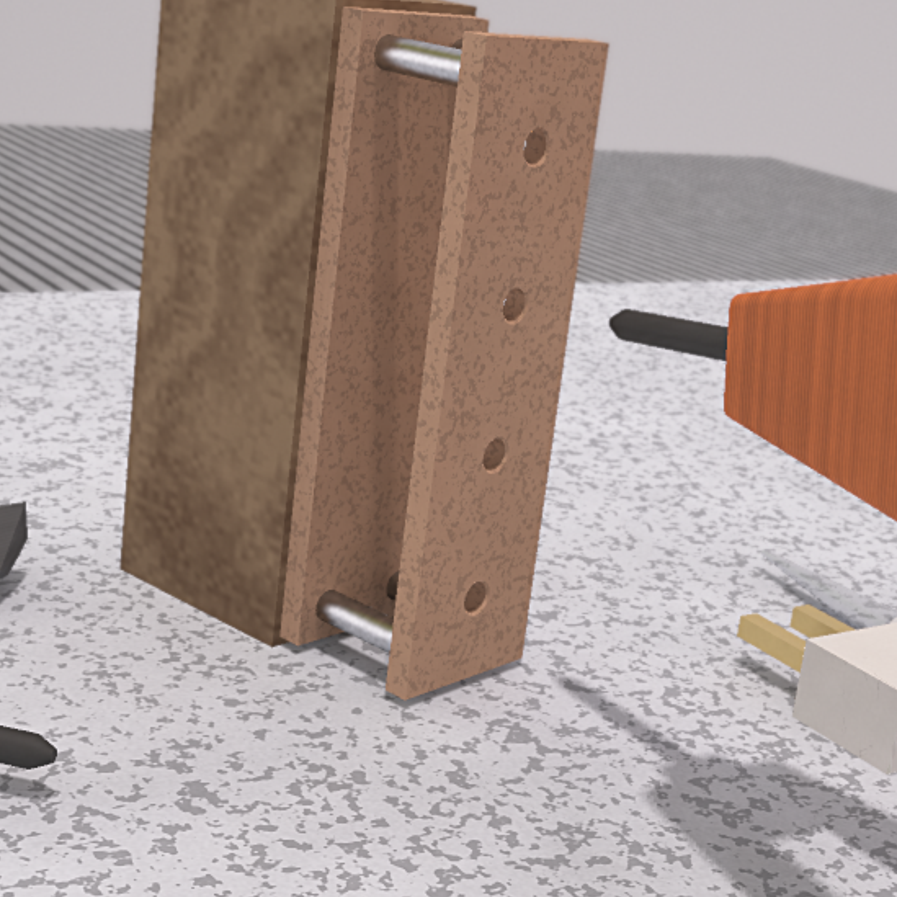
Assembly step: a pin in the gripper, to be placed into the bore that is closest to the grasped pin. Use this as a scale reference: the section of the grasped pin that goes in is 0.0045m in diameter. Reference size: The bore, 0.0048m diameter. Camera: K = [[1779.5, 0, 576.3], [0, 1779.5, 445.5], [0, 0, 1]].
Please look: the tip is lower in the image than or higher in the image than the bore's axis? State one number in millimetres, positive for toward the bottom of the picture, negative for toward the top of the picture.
-2
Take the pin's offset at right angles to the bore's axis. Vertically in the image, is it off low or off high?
High
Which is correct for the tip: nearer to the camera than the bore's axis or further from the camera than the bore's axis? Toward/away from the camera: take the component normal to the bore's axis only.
Further
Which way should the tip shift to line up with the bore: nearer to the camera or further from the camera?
Nearer
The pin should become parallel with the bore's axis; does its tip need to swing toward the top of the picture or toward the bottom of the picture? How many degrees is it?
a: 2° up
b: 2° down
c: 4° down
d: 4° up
d
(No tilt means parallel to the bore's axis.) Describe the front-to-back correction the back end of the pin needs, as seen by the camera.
Leaning away from the camera
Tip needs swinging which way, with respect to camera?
Toward the camera.
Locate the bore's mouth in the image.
x=515, y=305
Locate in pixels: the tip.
x=613, y=322
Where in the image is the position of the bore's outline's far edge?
x=525, y=308
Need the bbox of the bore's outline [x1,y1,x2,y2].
[504, 288, 527, 322]
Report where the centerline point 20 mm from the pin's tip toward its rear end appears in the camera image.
x=708, y=340
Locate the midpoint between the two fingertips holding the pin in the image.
x=794, y=350
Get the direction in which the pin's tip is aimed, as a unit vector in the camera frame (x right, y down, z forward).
[-0.61, -0.17, 0.78]
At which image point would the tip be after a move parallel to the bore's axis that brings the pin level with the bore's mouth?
x=546, y=301
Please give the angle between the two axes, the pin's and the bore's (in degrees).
16°
